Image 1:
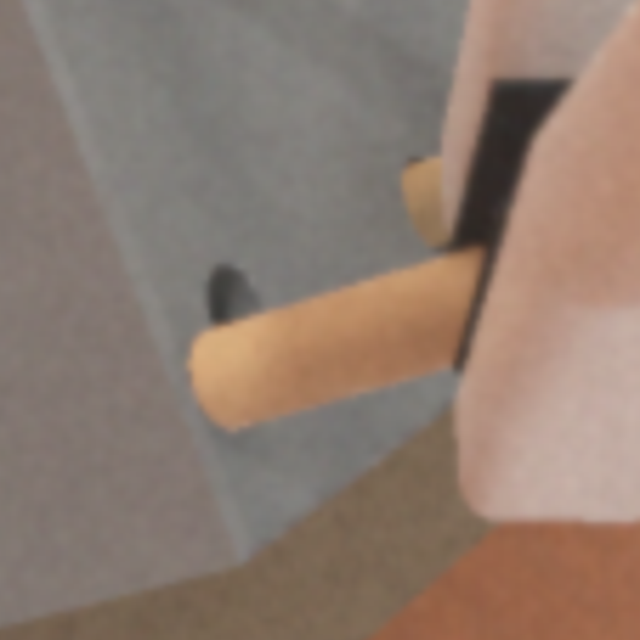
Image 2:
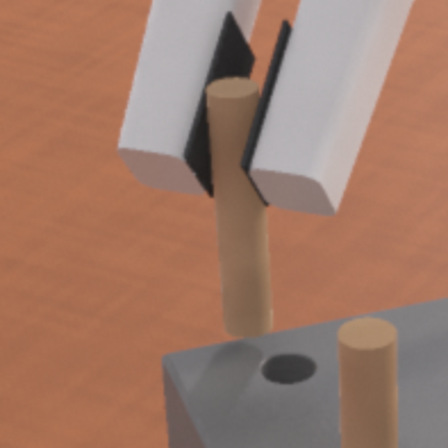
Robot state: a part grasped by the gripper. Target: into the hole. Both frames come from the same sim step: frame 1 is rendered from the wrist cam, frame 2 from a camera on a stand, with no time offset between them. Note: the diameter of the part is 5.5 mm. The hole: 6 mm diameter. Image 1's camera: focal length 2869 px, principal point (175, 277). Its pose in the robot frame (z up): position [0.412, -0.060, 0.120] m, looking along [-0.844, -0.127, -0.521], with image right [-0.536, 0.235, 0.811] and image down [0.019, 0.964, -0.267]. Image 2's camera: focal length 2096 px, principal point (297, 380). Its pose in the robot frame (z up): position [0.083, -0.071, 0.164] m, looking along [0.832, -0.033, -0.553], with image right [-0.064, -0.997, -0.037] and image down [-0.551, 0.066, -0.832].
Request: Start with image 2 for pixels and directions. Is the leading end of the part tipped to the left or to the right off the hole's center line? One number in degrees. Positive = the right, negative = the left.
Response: 0.4
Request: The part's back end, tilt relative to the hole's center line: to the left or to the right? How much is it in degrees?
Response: left, 0.4°
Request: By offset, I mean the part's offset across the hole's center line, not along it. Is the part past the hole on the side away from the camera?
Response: Yes
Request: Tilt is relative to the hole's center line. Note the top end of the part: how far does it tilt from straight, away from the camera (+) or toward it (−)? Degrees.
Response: 3.5°
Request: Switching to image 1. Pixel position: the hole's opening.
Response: (239, 314)
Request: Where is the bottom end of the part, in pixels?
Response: (222, 379)
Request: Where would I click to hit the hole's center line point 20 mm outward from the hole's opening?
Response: (552, 216)
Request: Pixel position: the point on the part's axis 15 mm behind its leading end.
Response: (455, 310)
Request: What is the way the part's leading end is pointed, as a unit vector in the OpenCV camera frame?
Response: [-0.78, 0.26, 0.57]
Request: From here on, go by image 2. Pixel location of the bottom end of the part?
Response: (248, 326)
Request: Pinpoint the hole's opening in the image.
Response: (287, 368)
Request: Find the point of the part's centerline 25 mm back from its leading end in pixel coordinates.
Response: (234, 116)
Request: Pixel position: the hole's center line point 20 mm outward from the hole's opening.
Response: (280, 206)
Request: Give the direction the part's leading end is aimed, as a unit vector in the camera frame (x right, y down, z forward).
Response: [0.05, 0.86, 0.50]
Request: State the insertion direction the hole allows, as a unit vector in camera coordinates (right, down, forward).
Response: [0.04, 0.83, 0.55]
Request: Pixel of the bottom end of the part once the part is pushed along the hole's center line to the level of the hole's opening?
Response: (249, 339)
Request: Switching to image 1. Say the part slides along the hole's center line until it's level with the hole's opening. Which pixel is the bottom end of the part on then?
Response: (196, 387)
